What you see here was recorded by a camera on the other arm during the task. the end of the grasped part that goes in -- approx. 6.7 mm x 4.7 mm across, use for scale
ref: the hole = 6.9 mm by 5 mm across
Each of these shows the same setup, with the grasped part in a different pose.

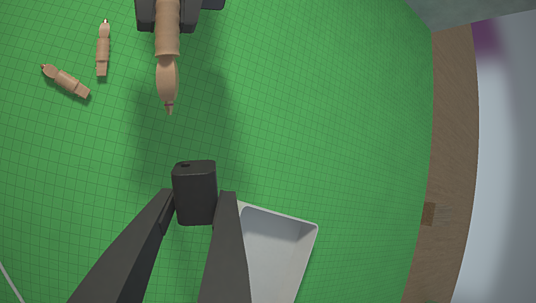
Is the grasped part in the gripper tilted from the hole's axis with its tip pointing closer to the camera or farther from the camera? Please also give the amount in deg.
0.0°
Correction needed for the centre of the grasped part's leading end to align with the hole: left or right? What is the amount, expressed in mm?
Right, 5.9 mm
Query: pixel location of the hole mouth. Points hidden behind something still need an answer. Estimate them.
(185, 165)
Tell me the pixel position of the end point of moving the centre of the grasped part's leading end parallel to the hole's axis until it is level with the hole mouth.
(174, 171)

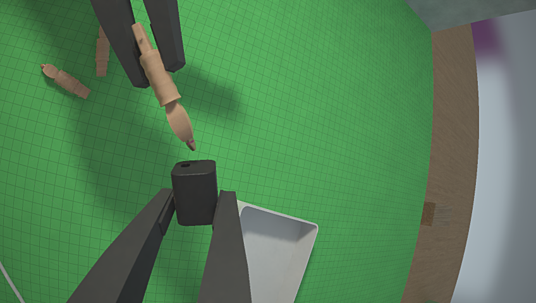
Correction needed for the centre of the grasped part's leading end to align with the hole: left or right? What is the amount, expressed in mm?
Left, 5.6 mm
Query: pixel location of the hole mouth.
(185, 165)
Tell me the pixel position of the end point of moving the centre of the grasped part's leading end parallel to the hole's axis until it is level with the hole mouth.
(195, 164)

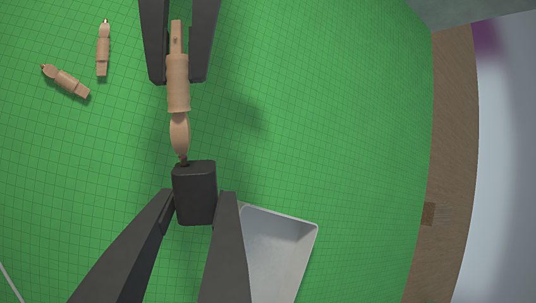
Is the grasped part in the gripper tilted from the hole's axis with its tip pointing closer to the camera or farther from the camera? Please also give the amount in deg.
Closer, 0.2°
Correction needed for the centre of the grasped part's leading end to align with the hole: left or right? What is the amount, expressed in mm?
Right, 0.9 mm
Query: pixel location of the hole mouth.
(185, 165)
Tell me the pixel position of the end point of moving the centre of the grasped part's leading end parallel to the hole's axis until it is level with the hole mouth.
(183, 166)

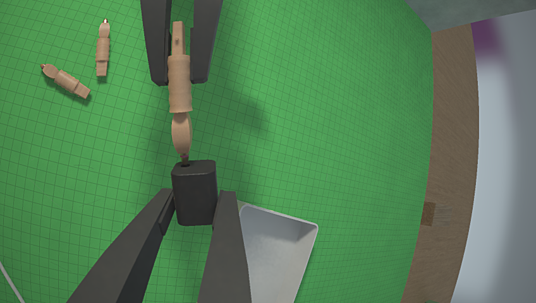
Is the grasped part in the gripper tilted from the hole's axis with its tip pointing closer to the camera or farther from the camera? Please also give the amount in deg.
0.0°
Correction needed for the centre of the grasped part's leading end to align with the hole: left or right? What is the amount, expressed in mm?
0.0 mm
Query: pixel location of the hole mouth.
(185, 165)
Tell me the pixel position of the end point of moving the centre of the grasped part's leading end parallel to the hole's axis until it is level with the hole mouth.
(185, 165)

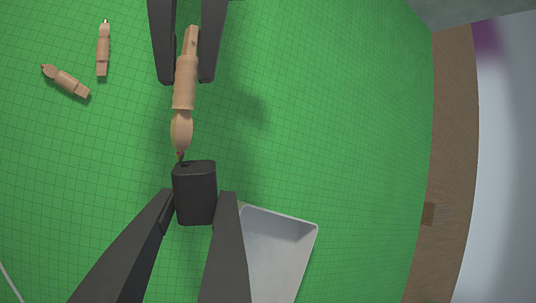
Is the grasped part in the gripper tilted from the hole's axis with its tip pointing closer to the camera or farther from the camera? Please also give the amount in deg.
Closer, 5.0°
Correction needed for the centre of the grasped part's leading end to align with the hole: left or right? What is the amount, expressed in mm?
Right, 3.0 mm
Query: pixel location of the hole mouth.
(185, 165)
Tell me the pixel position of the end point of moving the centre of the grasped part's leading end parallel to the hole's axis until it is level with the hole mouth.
(179, 164)

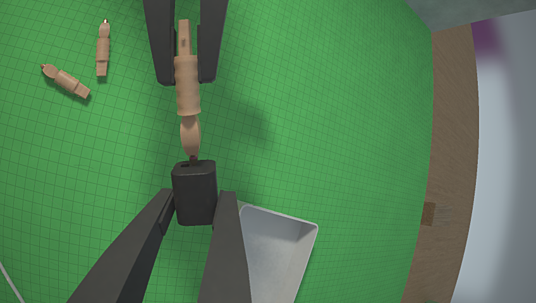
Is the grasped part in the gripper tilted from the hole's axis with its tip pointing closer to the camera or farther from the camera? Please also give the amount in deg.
Farther, 5.3°
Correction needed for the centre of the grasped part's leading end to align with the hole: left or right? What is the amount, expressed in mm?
Left, 4.9 mm
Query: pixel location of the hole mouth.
(185, 165)
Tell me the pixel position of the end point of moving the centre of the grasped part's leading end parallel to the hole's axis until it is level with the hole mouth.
(194, 165)

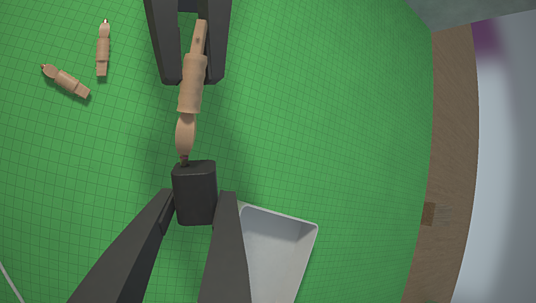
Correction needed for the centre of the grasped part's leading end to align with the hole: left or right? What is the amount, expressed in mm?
Right, 1.1 mm
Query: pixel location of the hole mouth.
(185, 165)
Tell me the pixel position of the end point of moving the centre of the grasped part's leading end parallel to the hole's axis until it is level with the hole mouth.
(183, 167)

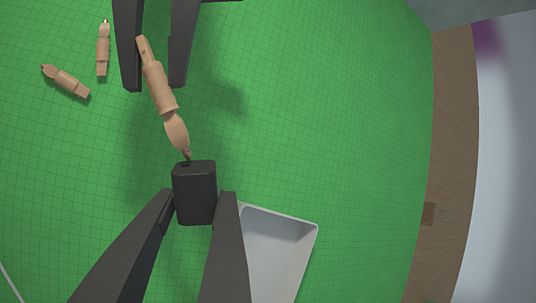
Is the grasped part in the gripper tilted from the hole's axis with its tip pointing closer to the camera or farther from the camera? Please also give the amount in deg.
Closer, 8.7°
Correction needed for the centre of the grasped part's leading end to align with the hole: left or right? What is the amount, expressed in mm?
Left, 2.7 mm
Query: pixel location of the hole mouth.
(185, 165)
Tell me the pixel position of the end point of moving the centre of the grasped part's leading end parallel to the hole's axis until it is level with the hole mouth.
(190, 163)
